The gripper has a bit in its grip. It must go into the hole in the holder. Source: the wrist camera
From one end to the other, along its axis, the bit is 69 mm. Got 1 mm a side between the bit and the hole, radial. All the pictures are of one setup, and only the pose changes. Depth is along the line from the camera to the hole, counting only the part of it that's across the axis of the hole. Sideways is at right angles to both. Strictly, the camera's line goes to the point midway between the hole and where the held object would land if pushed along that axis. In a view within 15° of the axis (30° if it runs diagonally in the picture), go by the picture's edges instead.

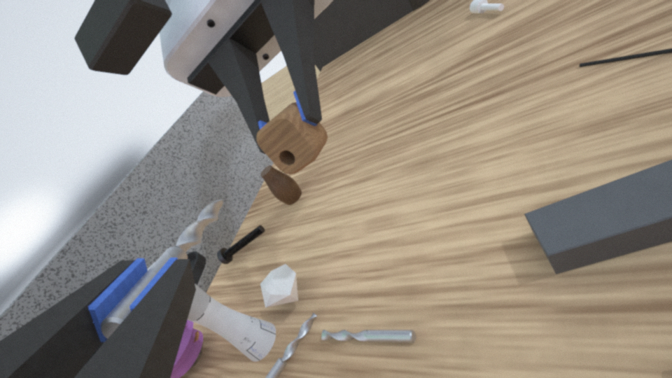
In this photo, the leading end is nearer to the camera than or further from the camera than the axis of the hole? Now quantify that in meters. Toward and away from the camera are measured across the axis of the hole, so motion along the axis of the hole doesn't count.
0.0099 m further
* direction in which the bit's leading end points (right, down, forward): [-0.01, -0.36, 0.93]

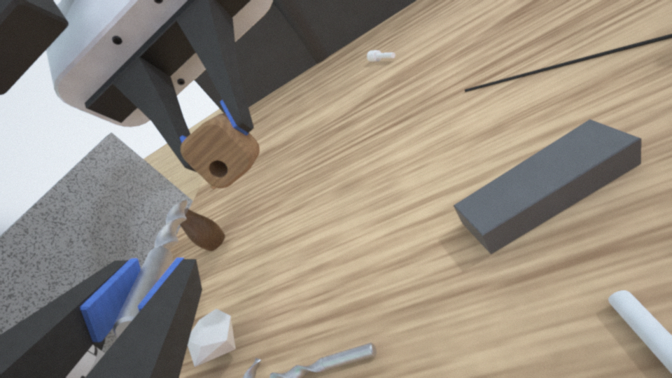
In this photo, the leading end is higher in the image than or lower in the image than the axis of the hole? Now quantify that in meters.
0.0072 m lower
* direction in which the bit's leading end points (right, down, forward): [-0.26, -0.36, 0.90]

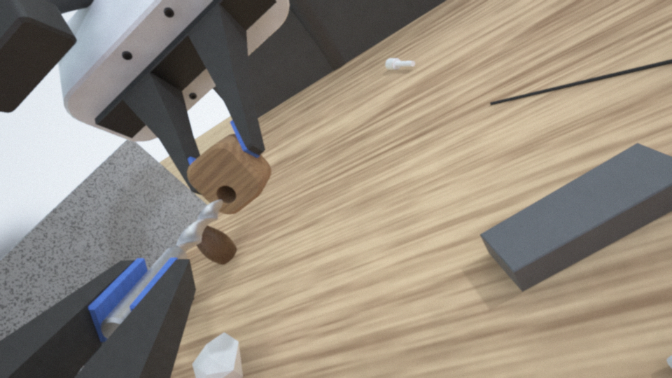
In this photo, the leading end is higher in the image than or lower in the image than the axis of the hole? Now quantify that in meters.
0.0000 m
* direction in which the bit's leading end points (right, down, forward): [-0.01, -0.36, 0.93]

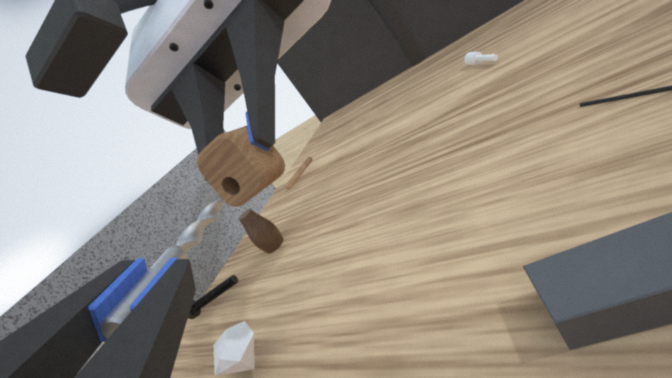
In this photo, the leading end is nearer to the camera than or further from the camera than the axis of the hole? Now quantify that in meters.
0.0023 m further
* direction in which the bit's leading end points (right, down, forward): [-0.01, -0.36, 0.93]

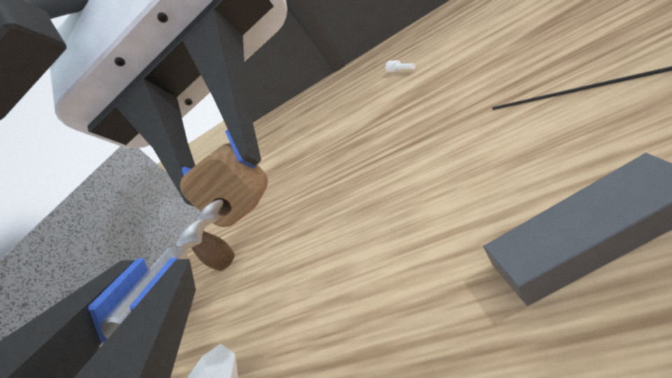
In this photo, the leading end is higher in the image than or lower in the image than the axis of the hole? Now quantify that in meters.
0.0031 m higher
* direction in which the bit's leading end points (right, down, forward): [-0.01, -0.36, 0.93]

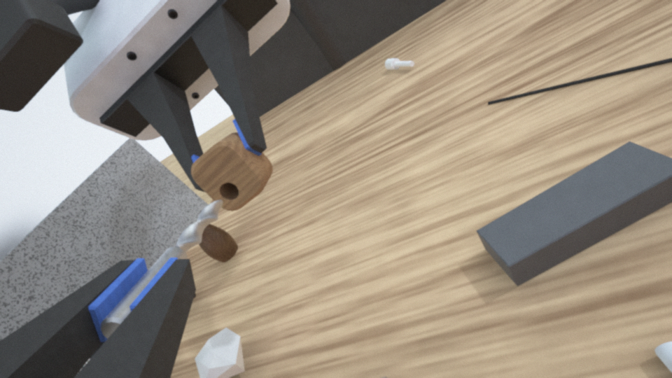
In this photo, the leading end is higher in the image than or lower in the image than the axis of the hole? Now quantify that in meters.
0.0000 m
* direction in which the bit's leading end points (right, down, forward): [-0.01, -0.36, 0.93]

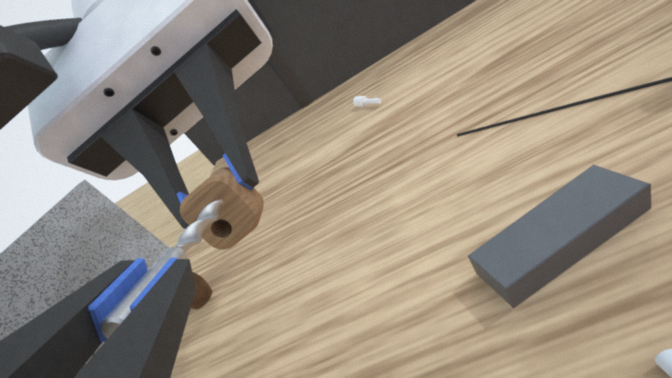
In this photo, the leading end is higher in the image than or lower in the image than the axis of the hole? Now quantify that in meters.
0.0120 m higher
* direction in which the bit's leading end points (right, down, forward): [-0.01, -0.36, 0.93]

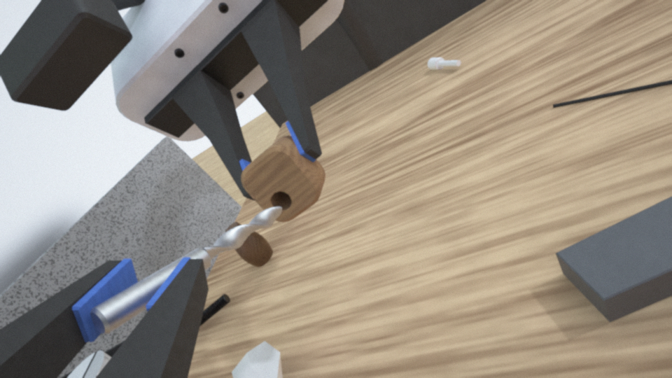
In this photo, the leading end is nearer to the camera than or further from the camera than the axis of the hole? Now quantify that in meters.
0.0017 m further
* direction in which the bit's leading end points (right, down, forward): [0.45, -0.31, 0.84]
